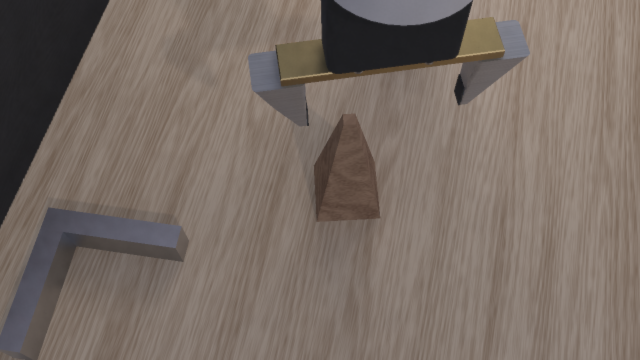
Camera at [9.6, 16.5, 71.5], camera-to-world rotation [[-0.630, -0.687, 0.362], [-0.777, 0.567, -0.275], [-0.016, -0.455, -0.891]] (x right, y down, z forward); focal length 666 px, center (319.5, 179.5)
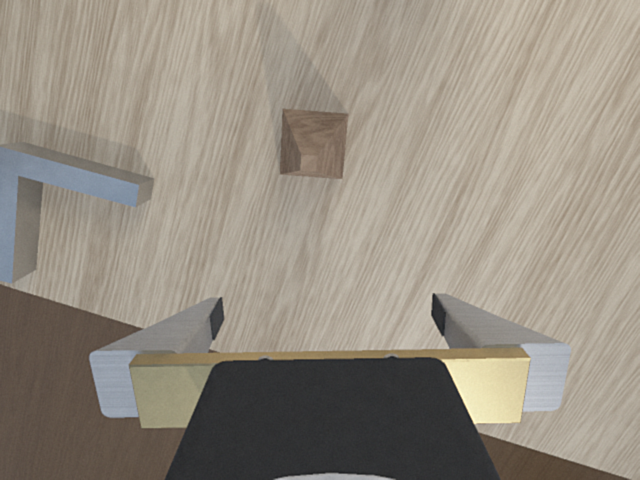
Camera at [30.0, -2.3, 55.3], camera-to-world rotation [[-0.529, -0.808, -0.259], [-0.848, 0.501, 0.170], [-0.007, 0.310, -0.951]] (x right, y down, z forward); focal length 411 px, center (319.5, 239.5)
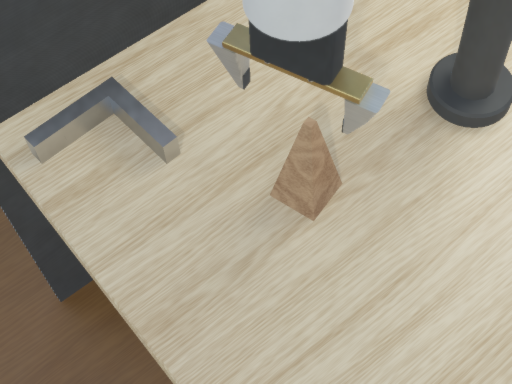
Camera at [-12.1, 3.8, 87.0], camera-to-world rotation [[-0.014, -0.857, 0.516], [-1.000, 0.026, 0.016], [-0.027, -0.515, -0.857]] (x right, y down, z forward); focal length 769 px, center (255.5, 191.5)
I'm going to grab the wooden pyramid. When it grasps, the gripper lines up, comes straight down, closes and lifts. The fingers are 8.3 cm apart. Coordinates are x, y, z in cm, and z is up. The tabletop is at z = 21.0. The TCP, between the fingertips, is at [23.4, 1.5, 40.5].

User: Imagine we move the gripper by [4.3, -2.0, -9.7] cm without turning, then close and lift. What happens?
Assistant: It's held firmly, and lifts cleanly.

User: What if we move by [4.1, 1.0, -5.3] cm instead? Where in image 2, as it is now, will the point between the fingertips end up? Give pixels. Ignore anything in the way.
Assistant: [266, 202]

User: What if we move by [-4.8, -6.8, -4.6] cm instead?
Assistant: [489, 273]
